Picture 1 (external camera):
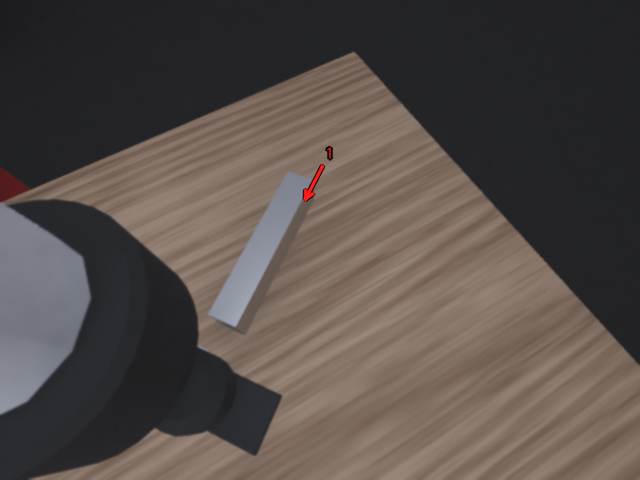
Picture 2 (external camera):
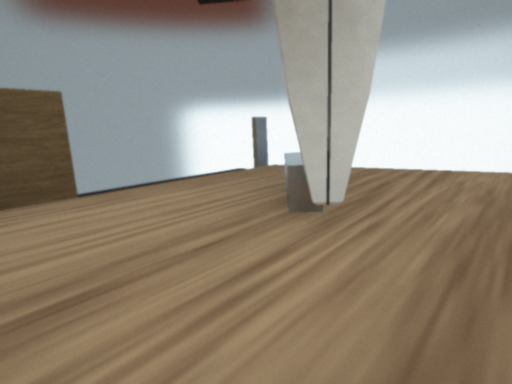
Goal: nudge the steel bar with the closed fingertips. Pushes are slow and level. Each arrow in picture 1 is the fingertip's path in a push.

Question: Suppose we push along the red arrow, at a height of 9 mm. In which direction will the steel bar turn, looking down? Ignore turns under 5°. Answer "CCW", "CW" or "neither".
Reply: neither
